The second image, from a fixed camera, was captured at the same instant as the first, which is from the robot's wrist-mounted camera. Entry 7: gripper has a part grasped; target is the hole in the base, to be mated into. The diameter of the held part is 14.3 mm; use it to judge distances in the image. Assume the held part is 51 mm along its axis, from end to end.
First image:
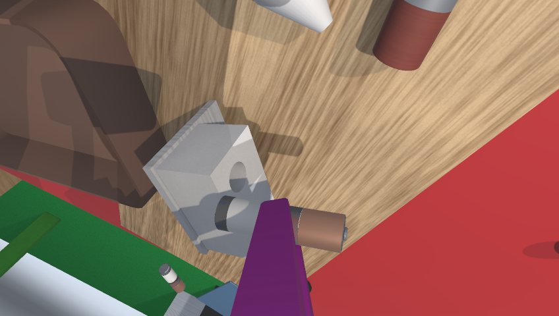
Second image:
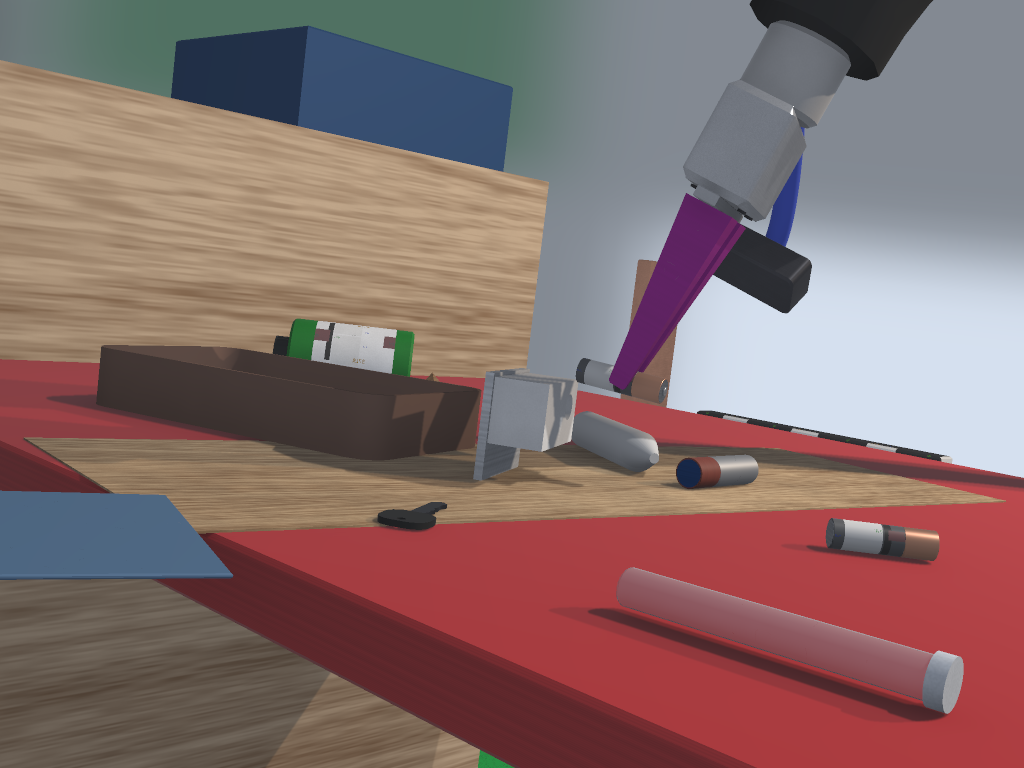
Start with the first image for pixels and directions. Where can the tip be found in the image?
(222, 212)
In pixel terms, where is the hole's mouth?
(238, 177)
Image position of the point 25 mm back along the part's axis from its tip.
(279, 222)
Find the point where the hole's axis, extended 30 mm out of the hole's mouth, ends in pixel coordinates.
(297, 183)
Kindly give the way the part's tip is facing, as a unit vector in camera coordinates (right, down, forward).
[-0.96, -0.11, 0.26]
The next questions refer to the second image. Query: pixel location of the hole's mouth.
(568, 407)
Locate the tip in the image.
(580, 370)
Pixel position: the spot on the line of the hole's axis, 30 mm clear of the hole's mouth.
(620, 414)
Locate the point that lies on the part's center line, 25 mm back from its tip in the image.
(621, 380)
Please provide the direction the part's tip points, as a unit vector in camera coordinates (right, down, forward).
[-0.88, -0.24, 0.41]
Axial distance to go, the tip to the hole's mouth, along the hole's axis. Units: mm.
4.0 mm
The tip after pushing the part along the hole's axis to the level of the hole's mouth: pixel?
(574, 369)
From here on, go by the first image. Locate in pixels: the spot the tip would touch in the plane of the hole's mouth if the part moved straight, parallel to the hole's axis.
(214, 211)
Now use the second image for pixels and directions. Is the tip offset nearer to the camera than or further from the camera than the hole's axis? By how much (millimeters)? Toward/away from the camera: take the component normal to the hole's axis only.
0.9 mm nearer
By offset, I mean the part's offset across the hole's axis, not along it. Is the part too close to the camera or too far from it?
Too close
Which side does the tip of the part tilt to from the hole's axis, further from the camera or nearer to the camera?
further
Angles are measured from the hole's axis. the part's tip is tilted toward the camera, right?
no
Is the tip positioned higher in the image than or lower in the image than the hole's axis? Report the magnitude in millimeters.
21.7 mm higher
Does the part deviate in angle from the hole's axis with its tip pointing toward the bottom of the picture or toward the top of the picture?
up
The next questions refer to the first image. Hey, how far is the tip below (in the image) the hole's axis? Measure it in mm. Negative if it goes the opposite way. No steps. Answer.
16.3
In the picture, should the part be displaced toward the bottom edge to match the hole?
No
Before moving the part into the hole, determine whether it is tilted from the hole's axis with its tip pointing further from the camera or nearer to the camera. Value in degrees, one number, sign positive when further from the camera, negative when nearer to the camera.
-10
